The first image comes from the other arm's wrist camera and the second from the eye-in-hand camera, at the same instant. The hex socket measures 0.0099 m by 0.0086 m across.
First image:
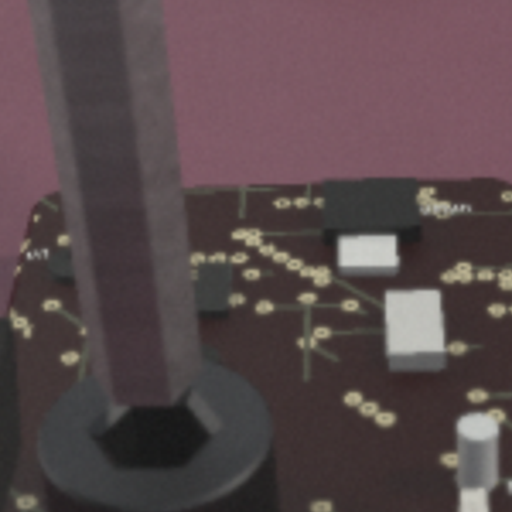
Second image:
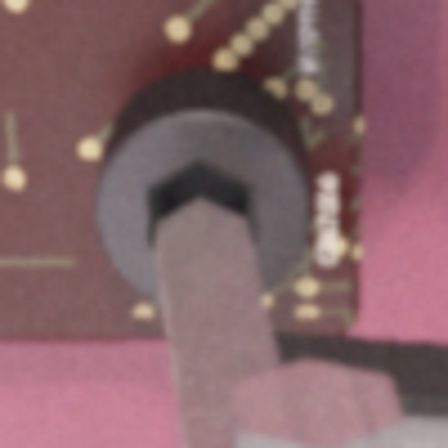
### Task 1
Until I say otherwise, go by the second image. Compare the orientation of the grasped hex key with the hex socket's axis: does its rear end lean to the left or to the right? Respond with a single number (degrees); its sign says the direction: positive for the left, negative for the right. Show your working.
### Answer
Tip at (201, 243)
30 mm back along its center line: (230, 401)
If it were straight, that would be at (187, 404)
The difference has a component of 41.9 px to the right
At about 12.62 px/mm, that's 41.9 / 12.62 = 3.3 mm
Its rear end leans asin(3.3 / 30) = 6° that way, so its tip points to the left
=> -6

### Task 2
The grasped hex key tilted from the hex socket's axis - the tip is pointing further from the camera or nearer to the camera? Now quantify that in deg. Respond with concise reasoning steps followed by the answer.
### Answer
Tip at (201, 243)
30 mm back along its center line: (230, 401)
If it were straight, that would be at (187, 404)
The difference has a component of 5.7 px nearer to the camera
At about 10.97 px/mm, that's 5.7 / 10.97 = 0.5 mm
Its rear end leans asin(0.5 / 30) = 1° that way, so its tip points further from the camera
=> 1 degree further
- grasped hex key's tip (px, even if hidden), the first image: (147, 375)
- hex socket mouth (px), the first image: (154, 427)
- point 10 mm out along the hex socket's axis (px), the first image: (143, 337)
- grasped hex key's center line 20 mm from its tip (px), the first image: (122, 194)
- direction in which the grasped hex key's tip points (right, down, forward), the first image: [0.05, 0.73, 0.68]
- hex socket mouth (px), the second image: (202, 216)
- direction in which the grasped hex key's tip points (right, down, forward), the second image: [-0.11, -0.50, 0.86]
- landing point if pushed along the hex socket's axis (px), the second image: (203, 217)
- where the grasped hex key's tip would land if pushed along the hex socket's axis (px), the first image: (154, 428)

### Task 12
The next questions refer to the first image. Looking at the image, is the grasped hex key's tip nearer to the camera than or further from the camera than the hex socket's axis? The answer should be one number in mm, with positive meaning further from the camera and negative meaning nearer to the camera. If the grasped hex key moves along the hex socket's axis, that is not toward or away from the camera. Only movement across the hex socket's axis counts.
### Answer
0.0
